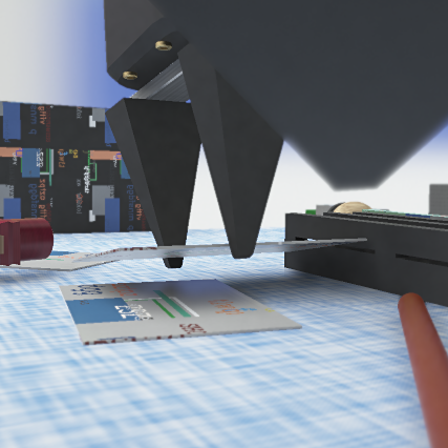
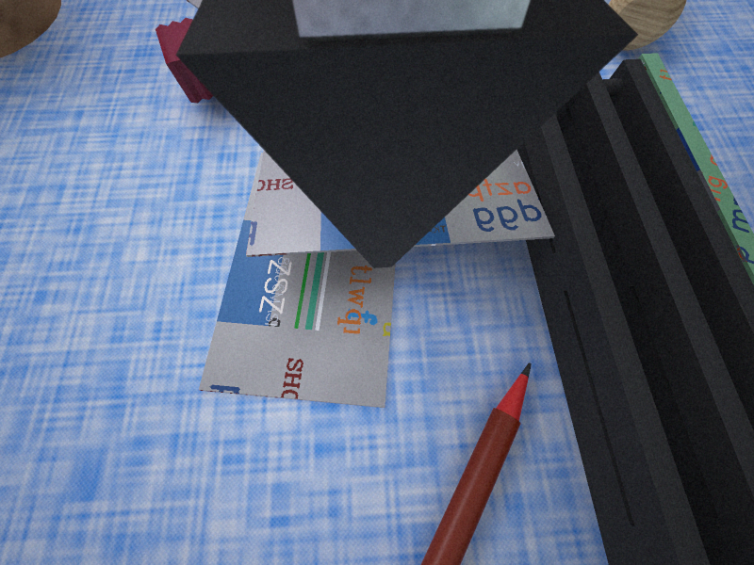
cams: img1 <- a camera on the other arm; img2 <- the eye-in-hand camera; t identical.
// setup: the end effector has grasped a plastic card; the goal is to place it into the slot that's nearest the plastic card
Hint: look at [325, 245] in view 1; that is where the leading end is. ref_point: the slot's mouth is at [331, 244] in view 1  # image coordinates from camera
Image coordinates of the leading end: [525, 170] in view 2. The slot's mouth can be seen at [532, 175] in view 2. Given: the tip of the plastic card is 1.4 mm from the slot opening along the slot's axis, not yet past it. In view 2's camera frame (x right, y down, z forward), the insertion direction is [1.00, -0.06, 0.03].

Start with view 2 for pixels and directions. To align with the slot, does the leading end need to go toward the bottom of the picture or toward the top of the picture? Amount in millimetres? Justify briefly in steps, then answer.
Leading end at [525, 170], slot at [532, 175]
Gap along the axis ≈ 1.4 mm
Pushed straight in, it lands at [529, 170]
Its miss has a component of 5.6 px toward the top of the picture
Scale that way ≈ 3.31 px/mm
Offset = 5.6 / 3.31 = 1.7 mm
=> down, 1.7 mm
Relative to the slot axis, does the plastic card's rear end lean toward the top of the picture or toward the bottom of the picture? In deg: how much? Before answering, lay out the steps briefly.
Leading end at [525, 170]
50 mm back along its center line: [371, 179]
If it were straight, that would be at [371, 179]
The difference has a component of 0.0 px toward the bottom of the picture
At about 3.3 px/mm, that's 0.0 / 3.3 = 0.0 mm
Its rear end leans asin(0.0 / 50) = 0° that way
=> 0 degrees
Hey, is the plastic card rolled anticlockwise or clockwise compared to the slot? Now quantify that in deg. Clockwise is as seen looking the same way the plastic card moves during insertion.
anticlockwise, 10 degrees
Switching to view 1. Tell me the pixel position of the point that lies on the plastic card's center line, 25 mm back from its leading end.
[266, 248]
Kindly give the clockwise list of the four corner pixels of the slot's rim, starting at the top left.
[296, 236], [373, 249], [373, 253], [296, 240]
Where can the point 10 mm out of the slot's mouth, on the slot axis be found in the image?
[309, 245]
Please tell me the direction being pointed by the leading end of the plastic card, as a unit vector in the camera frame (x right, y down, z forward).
[0.83, -0.02, 0.56]
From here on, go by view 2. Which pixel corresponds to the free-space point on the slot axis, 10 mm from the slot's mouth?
[501, 177]
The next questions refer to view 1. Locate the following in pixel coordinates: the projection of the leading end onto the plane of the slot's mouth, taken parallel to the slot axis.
[328, 245]
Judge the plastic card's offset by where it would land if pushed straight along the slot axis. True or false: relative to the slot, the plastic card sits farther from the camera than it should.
True
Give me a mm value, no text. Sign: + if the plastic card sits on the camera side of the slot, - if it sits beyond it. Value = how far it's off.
-2.5
